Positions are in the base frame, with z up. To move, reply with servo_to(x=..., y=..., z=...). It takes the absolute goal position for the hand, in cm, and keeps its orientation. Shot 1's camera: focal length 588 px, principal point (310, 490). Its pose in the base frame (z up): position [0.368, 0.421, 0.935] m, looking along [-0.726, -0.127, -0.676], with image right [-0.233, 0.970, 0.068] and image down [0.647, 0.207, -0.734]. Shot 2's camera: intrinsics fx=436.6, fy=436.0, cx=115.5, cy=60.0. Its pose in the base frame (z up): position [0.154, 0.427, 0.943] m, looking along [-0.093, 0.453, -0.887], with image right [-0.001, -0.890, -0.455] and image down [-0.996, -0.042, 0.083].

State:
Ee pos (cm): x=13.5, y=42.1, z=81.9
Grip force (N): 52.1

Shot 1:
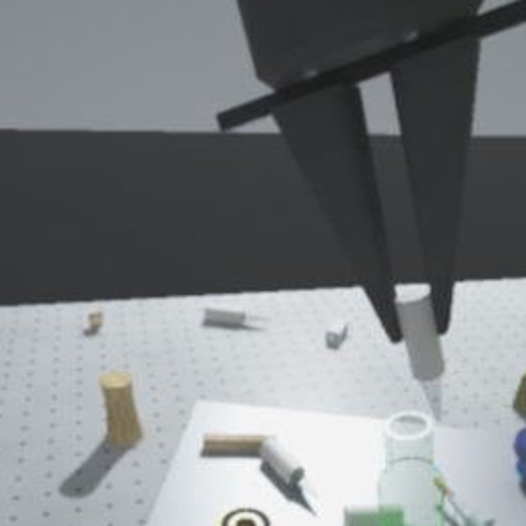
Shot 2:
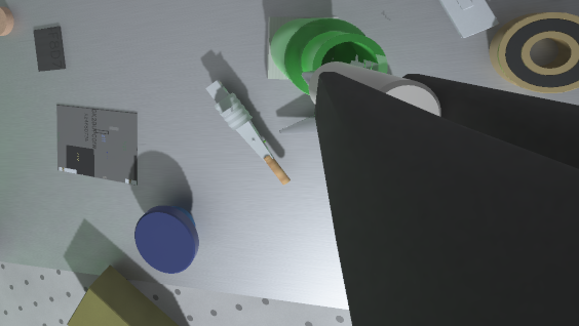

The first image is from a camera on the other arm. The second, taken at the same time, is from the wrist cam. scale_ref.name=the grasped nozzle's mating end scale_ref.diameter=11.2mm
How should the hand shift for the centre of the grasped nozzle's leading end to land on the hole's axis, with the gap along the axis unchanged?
servo_to(x=13.8, y=40.7, z=81.6)
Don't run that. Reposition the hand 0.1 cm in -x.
servo_to(x=13.4, y=42.1, z=81.9)
